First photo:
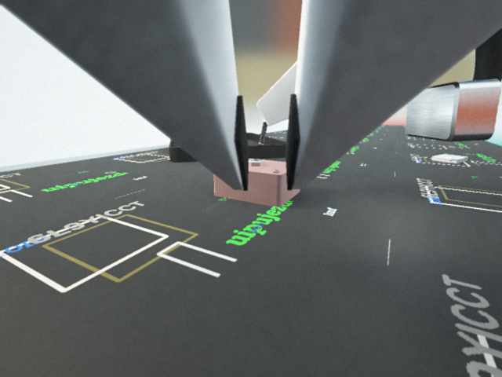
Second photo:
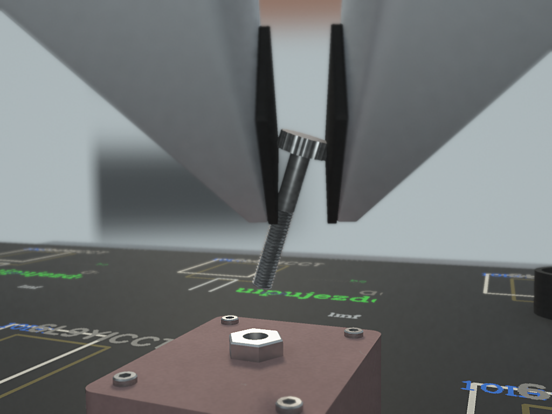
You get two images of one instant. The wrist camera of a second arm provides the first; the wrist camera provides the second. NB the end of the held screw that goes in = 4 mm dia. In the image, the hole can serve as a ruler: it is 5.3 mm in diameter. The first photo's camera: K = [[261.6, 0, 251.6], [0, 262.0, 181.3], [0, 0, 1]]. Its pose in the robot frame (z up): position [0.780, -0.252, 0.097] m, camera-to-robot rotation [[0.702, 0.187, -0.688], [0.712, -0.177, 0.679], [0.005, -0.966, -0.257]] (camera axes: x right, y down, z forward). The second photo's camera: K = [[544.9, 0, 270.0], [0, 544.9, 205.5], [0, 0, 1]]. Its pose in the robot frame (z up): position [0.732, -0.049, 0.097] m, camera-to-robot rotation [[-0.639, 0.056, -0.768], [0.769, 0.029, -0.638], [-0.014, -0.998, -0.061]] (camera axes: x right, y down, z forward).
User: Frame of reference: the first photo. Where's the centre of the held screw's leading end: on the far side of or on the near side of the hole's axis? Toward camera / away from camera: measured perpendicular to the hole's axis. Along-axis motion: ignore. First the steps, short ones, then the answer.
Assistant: The first photo: bottom at (261, 144), hole at (255, 160)
The second photo: bottom at (261, 285), hole at (255, 336)
Let g be the gap along the axis, d the offset away from the first photo's camera, and s the offset to the right in the first photo
s ≈ 4.0 mm
In the first photo it looks 11.1 mm out along the axis: 0.98 g + 0.18 d = 11.1
In the second photo it looks 1.4 mm across the axis (right is positive): 1.0 d + 0.04 s = 1.4
Solving: g = 11.1 mm, d = 1.2 mm
Final answer: far side
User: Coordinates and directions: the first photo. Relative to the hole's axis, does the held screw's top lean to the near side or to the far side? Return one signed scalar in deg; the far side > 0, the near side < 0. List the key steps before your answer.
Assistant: If it were straight, the held screw would be seen about 83° from end-on
It's seen about 99° from end-on
Its top leans 99 - 83 = 16° to the far side, so its bottom points to the near side
Final answer: 16
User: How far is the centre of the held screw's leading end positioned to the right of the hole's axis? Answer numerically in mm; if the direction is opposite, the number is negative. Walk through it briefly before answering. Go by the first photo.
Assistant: Bottom at (261, 144), hole at (255, 160)
Gap along the axis ≈ 11.1 mm
Pushed straight in, it lands at (261, 159)
Its miss has a component of 5.6 px right
Scale that way ≈ 1.4 px/mm
Offset = 5.6 / 1.4 = 4.0 mm
Final answer: 4.0
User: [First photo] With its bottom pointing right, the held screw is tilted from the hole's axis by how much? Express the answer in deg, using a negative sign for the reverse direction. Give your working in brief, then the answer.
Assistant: Bottom at (261, 144)
10 mm back along its center line: (264, 130)
If it were straight, that would be at (261, 130)
The difference has a component of 2.7 px right
At about 1.42 px/mm, that's 2.7 / 1.42 = 1.9 mm
Its top leans asin(1.9 / 10) = 11° that way, so its bottom points left
Final answer: -11
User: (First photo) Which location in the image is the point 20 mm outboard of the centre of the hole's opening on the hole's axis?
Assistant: (255, 131)
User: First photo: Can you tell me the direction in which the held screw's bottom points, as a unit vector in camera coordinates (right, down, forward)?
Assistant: [-0.20, 0.98, -0.02]
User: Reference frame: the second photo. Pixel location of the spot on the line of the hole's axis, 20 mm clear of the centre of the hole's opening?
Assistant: (253, 237)
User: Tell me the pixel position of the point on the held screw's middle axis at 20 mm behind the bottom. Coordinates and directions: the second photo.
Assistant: (290, 188)
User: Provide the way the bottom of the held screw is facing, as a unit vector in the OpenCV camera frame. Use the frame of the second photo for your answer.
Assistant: [-0.27, 0.94, 0.22]
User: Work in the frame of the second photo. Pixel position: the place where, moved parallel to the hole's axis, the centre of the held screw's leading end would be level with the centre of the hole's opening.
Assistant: (262, 341)
